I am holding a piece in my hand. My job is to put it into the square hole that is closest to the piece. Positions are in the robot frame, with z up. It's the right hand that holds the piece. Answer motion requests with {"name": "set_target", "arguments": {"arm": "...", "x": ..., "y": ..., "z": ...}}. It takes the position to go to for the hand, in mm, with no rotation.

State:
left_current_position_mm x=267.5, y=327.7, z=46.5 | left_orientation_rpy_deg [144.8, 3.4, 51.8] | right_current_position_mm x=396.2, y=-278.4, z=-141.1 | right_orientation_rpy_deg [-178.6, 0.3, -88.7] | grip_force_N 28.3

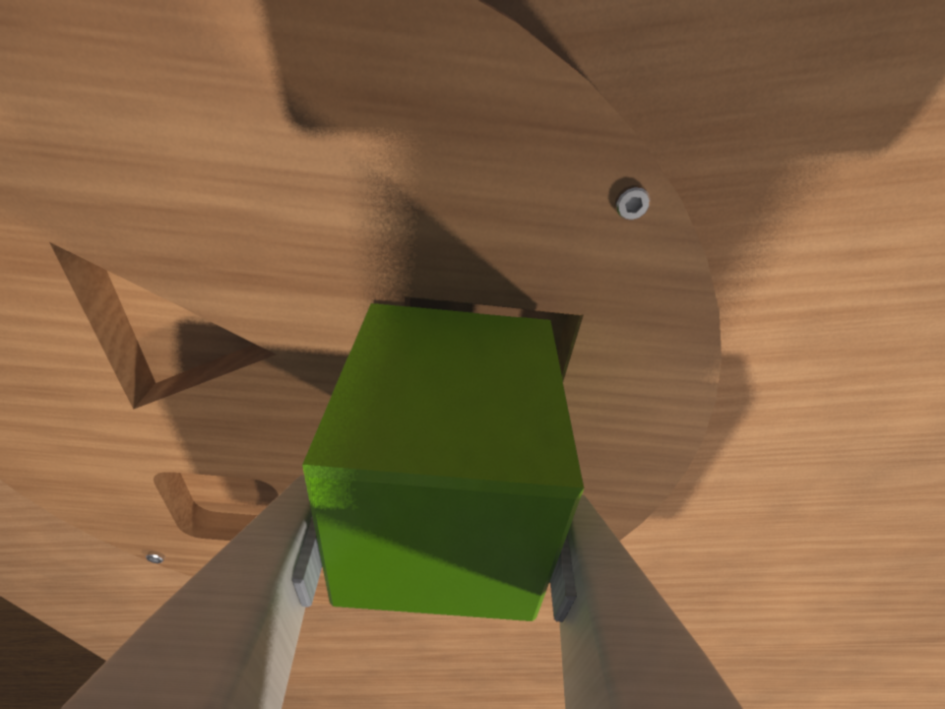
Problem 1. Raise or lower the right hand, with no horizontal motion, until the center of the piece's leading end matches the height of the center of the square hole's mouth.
{"name": "set_target", "arguments": {"arm": "right", "x": 396.2, "y": -278.4, "z": -143.4}}
